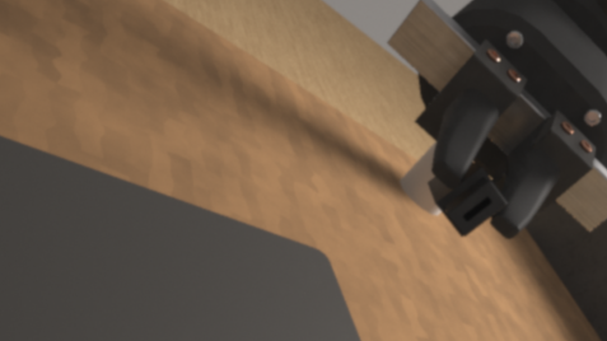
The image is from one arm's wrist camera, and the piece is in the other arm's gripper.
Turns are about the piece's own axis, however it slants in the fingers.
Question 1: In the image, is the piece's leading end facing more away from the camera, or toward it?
Toward
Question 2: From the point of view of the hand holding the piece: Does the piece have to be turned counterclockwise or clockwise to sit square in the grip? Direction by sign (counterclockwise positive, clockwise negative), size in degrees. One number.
-11
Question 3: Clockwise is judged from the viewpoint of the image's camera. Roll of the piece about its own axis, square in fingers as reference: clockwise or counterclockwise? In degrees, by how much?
Clockwise, 11 degrees
